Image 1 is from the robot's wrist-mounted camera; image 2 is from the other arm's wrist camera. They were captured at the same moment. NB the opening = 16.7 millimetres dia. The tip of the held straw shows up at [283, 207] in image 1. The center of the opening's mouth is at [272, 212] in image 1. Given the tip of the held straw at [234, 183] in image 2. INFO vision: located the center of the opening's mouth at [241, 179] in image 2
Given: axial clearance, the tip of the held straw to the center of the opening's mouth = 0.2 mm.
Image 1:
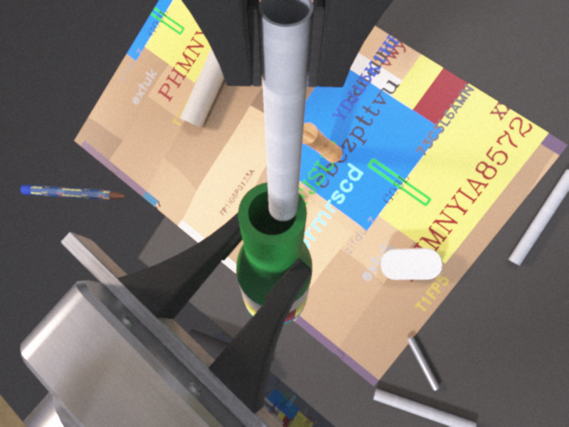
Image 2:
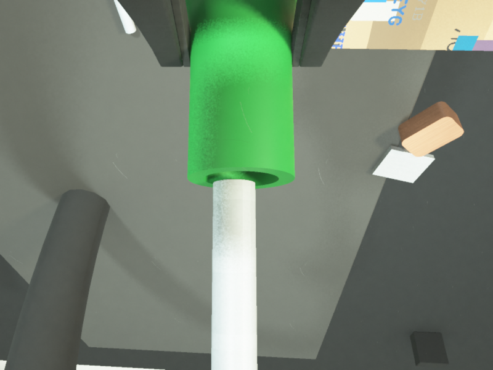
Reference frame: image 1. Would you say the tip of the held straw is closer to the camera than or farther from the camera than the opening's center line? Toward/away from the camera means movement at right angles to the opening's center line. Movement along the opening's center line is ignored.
farther

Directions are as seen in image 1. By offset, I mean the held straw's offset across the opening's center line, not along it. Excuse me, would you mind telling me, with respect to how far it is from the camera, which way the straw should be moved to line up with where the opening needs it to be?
Nearer the camera

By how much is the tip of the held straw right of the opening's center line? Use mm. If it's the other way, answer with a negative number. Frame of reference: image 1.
3.7

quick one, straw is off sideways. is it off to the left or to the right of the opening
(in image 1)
to the right
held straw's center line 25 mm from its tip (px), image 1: [283, 172]
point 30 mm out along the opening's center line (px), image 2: [241, 321]
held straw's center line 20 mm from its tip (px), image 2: [234, 272]
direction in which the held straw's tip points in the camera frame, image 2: [0.00, -0.98, 0.19]
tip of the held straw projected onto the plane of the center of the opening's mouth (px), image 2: [234, 182]
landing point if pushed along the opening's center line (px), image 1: [283, 208]

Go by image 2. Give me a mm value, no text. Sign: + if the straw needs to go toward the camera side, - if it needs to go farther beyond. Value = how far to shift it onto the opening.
3.7
